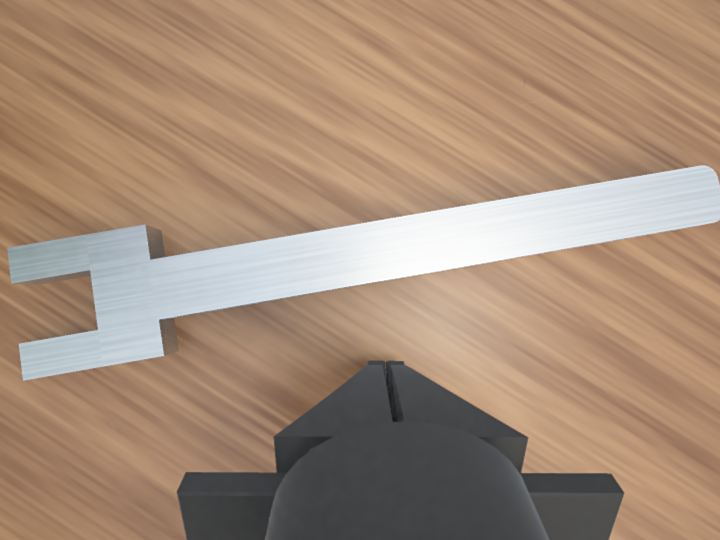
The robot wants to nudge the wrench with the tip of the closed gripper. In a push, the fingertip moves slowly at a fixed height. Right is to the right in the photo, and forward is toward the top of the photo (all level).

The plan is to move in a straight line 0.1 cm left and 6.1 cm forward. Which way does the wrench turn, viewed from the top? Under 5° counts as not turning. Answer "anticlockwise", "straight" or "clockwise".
anticlockwise
